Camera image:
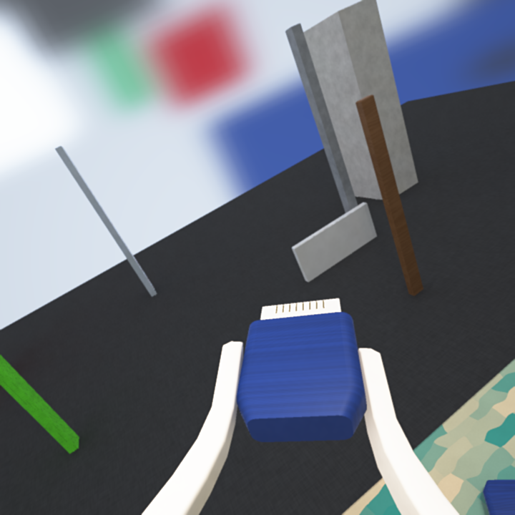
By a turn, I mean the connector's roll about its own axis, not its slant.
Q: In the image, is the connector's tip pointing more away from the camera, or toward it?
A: Away
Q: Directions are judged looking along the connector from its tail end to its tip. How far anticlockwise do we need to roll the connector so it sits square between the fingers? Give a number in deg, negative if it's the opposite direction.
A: -13
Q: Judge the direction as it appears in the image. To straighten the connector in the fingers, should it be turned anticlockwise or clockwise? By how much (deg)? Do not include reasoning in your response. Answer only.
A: 13° clockwise
